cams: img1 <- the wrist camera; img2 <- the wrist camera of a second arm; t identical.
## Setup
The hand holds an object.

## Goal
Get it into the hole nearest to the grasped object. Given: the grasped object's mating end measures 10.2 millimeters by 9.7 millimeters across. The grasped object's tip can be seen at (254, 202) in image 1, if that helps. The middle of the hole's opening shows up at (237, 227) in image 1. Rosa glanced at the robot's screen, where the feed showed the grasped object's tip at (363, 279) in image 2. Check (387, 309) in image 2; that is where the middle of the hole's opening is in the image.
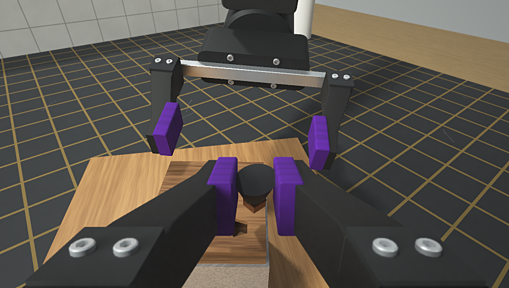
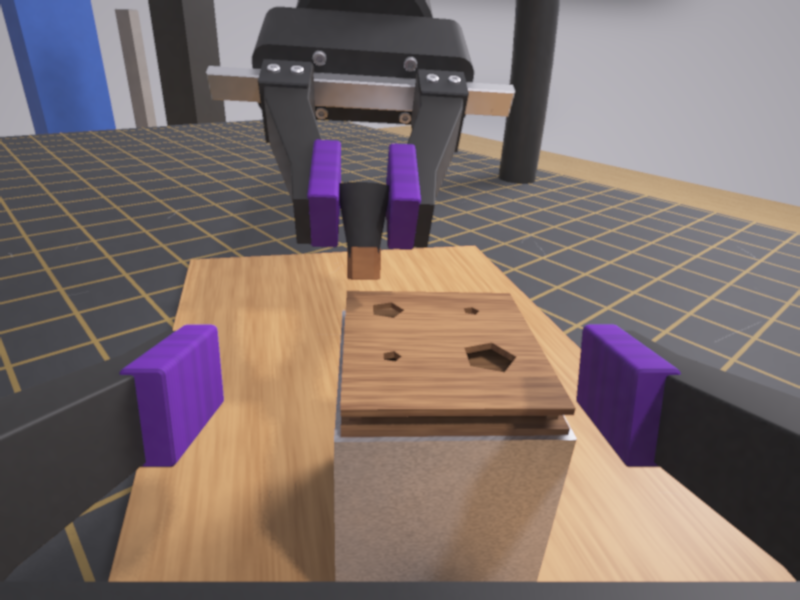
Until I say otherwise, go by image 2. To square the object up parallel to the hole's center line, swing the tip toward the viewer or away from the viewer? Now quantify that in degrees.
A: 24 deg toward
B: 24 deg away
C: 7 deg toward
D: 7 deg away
B
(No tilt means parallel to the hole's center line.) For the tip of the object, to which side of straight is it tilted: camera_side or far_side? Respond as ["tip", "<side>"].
["tip", "camera_side"]
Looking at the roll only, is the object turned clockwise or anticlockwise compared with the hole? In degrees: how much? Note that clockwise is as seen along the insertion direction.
15 deg anticlockwise
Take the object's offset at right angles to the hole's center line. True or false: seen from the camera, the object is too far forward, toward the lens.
True
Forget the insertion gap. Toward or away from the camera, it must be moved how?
Away from the camera
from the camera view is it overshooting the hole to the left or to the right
to the left
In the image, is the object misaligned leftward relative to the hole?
Yes
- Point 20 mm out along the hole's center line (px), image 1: (236, 198)
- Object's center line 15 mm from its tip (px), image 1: (255, 191)
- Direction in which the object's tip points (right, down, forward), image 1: [-0.02, 0.50, 0.87]
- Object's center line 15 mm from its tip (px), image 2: (363, 229)
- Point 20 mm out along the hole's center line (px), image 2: (389, 252)
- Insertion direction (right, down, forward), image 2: [-0.05, 0.89, 0.46]
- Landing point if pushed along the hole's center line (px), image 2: (362, 316)
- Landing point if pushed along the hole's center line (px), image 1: (254, 220)
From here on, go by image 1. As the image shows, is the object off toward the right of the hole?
Yes
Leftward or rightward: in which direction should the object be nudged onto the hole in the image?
Leftward
